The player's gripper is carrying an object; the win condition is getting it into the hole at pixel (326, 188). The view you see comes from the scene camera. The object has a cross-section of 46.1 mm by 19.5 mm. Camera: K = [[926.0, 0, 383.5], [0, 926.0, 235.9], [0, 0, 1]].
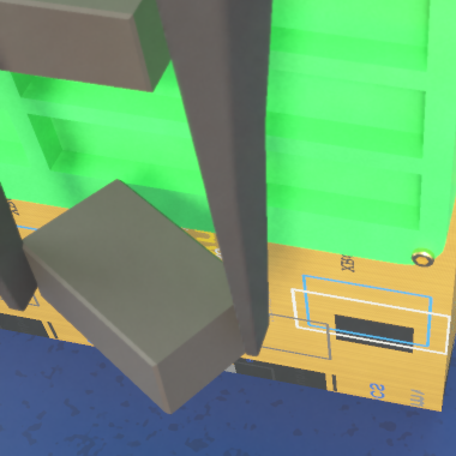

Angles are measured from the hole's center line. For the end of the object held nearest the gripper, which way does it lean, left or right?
left

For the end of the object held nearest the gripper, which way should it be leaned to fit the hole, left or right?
right

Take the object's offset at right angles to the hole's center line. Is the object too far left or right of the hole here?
left

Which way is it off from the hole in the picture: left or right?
Left

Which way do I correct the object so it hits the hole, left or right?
right
